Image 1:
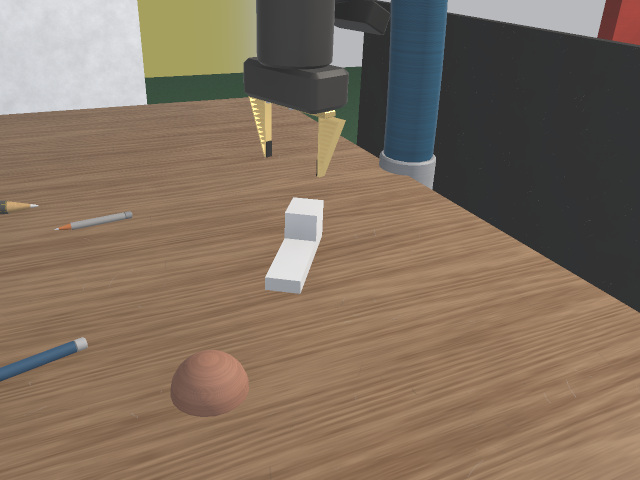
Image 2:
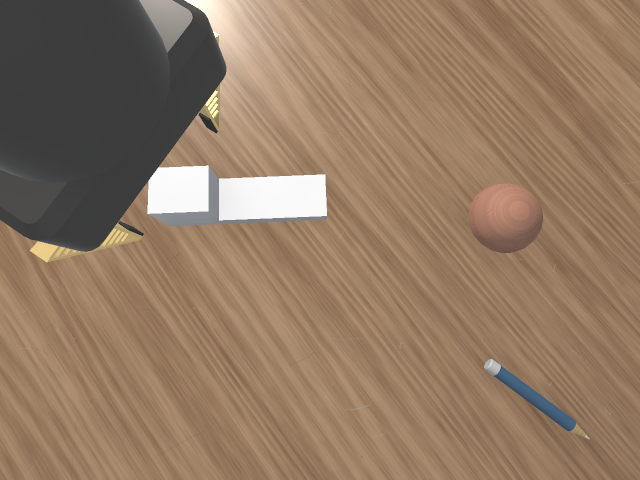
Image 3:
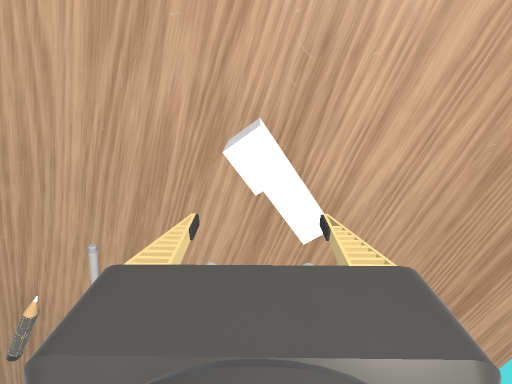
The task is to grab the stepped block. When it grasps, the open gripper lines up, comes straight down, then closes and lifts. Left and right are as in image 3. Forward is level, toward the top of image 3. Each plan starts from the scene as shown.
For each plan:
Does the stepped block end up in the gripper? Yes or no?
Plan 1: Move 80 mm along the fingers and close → No
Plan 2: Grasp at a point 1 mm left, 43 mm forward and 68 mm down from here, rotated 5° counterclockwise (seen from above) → No
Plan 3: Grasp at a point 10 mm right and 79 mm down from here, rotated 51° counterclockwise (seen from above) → No
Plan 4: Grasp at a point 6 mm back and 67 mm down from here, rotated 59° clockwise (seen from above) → No
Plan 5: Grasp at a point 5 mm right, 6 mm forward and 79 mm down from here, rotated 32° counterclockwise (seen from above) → Yes
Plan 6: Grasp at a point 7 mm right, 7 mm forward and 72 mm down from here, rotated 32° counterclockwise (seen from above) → Yes
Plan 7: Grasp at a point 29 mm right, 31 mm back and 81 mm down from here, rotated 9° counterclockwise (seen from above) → No
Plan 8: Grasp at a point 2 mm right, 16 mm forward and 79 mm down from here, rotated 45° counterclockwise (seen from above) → Yes
